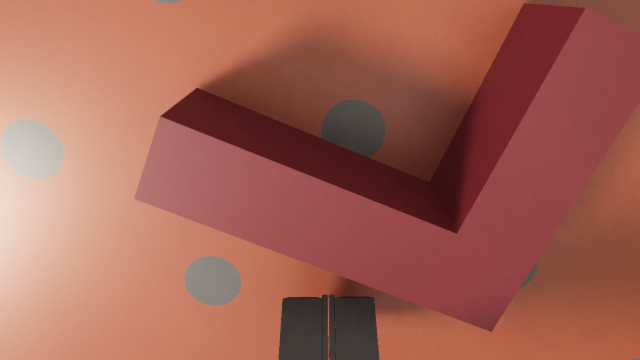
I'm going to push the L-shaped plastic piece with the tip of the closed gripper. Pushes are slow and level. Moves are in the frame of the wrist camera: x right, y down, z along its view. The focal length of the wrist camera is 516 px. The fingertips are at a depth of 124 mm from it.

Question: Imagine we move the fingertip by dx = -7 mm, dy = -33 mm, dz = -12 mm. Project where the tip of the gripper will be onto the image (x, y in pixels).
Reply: (296, 185)

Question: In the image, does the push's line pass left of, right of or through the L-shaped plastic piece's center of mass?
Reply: Left of it

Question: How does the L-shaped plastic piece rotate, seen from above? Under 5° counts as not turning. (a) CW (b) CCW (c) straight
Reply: a
